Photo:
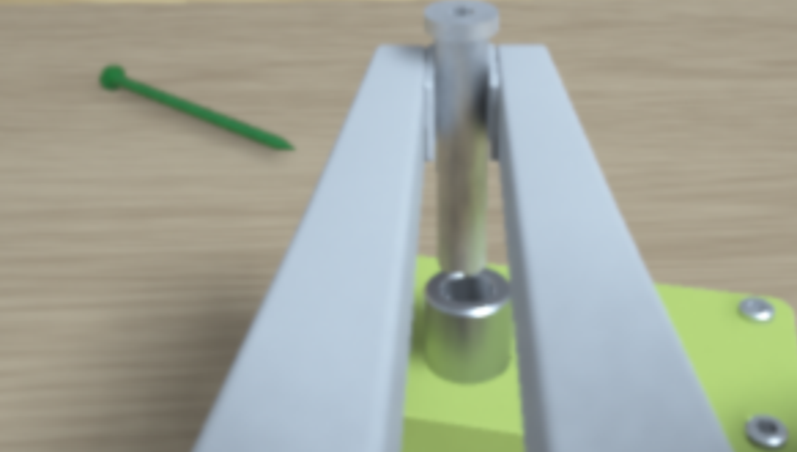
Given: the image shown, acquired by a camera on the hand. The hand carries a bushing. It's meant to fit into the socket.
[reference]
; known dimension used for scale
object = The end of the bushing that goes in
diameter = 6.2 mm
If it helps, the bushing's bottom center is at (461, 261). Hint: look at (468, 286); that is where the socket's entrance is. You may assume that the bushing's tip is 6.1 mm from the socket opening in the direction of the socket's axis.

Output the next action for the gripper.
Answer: Tilt the bushing's top 3° away from the viewer, pivoting on its bottom. Shift the bushing 0.8 mm to the right and 3.5 mm away from the viewer. Then slide it straight in.
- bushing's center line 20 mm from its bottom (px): (461, 121)
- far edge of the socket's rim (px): (467, 273)
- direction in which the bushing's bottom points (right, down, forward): [-0.01, 0.90, 0.43]
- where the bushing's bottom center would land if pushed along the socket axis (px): (462, 301)
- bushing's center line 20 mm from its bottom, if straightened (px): (461, 117)
